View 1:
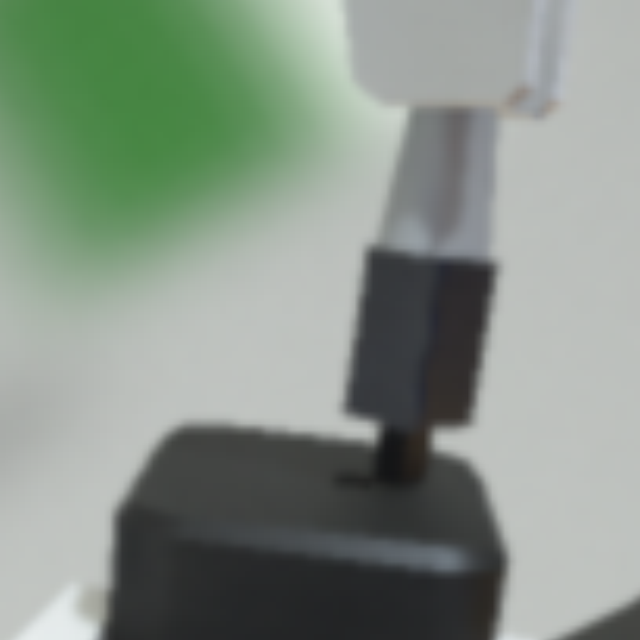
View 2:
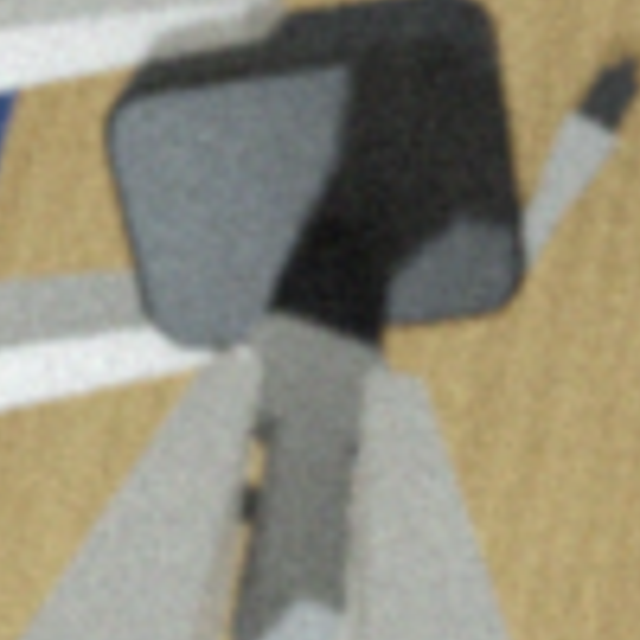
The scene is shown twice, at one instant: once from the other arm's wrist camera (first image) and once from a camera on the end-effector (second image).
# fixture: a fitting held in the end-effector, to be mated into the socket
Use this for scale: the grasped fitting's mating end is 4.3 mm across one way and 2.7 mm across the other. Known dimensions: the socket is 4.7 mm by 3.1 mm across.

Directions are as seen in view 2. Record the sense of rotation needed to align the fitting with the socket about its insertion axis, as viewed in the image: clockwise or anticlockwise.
anticlockwise
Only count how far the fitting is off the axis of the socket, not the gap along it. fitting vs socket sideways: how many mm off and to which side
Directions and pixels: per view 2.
1.5 mm, right
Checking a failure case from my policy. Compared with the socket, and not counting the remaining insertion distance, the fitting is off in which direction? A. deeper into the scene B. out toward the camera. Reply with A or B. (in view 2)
A
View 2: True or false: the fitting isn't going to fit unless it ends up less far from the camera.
True
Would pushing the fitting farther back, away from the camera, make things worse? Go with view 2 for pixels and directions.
Yes
